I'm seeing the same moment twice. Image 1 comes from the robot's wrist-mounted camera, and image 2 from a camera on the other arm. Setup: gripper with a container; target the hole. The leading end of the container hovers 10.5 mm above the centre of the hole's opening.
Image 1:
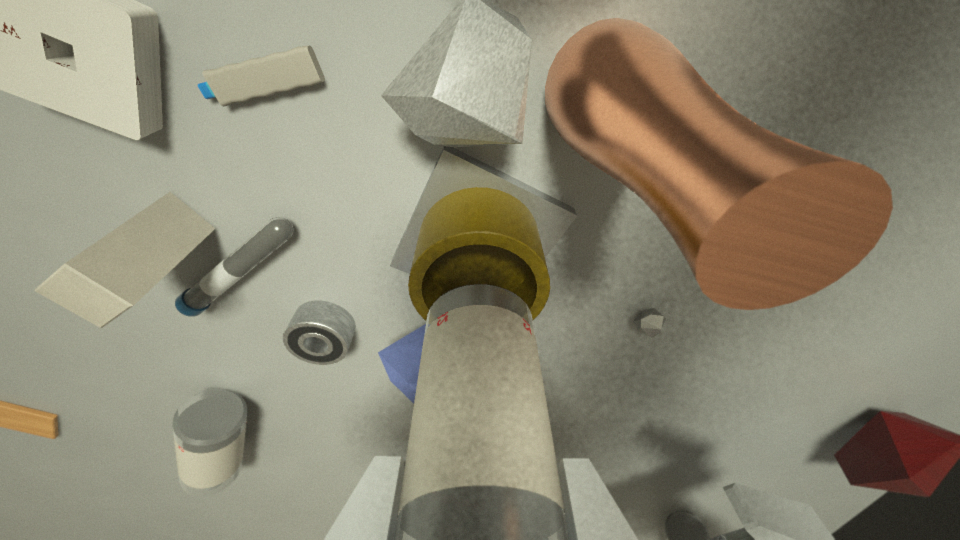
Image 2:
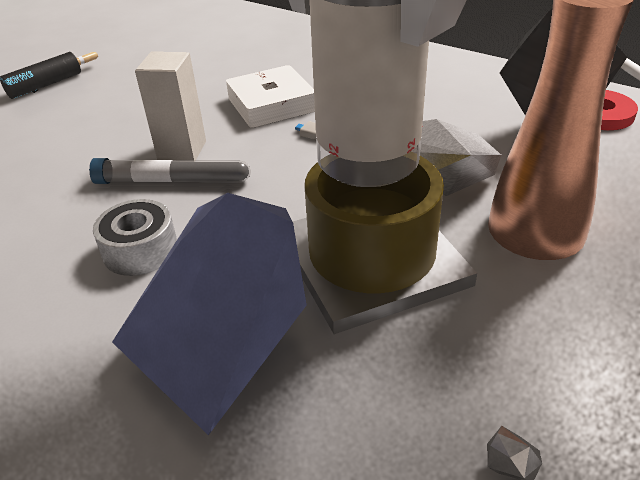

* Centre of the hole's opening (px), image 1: (479,292)
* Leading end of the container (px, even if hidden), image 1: (479,320)
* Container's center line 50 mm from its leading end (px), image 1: (480,476)
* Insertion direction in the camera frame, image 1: [0.00, -0.61, 0.79]
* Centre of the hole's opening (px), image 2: (373,181)
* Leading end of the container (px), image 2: (368,161)
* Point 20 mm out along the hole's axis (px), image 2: (374,132)
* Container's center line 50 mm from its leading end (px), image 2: (370,16)
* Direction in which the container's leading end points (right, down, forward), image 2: [0.04, 0.76, 0.65]
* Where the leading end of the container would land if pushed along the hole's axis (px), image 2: (367,185)
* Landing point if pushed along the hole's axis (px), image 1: (479,299)
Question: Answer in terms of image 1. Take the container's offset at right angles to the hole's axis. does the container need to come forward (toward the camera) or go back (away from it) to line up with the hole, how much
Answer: forward, 3 mm
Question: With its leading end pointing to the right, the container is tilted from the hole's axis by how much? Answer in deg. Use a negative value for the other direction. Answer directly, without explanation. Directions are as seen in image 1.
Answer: 0
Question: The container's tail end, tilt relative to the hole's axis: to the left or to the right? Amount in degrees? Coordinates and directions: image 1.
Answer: 0°
